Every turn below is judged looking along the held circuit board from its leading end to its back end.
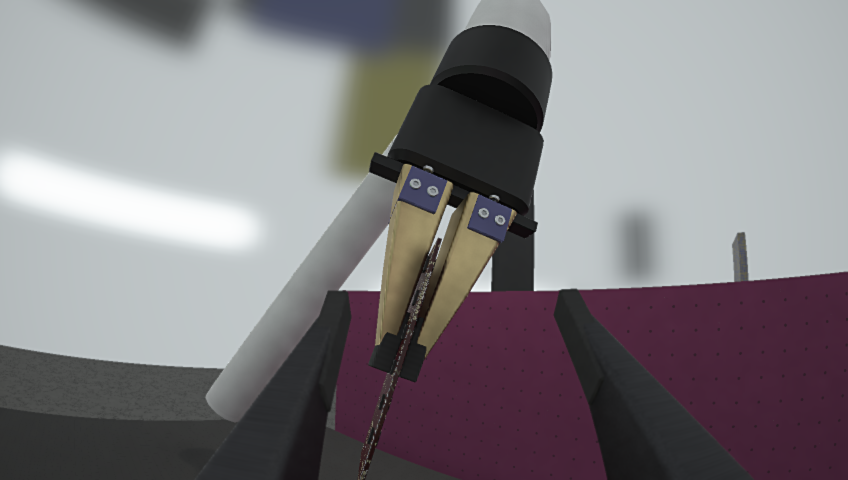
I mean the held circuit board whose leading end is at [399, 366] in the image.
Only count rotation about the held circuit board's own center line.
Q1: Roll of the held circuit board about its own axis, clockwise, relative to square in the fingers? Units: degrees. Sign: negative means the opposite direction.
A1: -2
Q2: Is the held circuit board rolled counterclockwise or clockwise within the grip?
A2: counterclockwise
